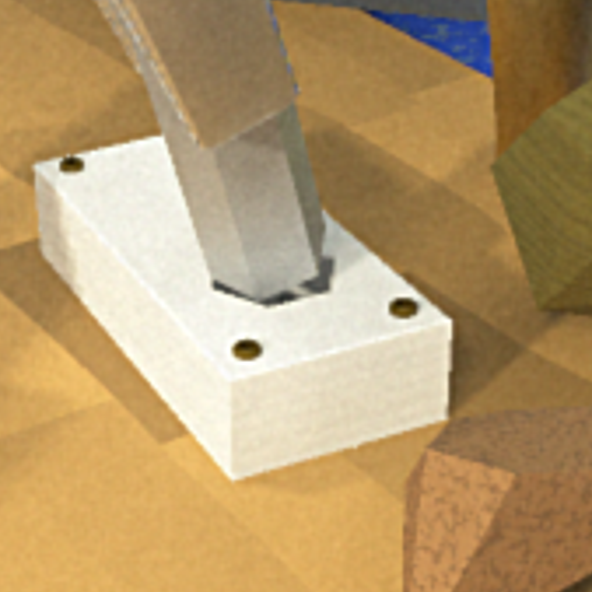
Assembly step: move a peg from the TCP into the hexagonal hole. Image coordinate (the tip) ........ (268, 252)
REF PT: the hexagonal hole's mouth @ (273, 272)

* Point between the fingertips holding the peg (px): (219, 89)
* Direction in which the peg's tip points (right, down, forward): [0.24, 0.57, 0.79]
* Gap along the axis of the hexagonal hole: 3.9 mm
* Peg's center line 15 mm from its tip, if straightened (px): (267, 168)
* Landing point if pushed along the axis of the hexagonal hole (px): (268, 273)

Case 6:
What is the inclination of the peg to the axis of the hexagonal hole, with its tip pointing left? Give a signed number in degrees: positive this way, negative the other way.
-11

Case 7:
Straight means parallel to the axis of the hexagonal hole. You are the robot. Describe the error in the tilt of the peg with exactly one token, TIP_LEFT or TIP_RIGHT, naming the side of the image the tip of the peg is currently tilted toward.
TIP_RIGHT

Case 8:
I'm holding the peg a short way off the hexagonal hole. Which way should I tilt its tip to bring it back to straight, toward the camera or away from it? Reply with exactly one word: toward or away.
toward

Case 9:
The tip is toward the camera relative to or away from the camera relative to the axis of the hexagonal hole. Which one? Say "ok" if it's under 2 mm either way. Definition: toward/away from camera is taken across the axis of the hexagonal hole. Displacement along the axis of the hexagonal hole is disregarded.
ok

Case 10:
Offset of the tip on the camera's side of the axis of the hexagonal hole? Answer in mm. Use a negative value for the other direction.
0.3

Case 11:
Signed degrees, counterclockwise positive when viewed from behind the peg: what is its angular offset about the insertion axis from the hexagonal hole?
-7

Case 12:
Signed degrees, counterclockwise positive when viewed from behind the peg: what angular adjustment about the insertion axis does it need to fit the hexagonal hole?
+7
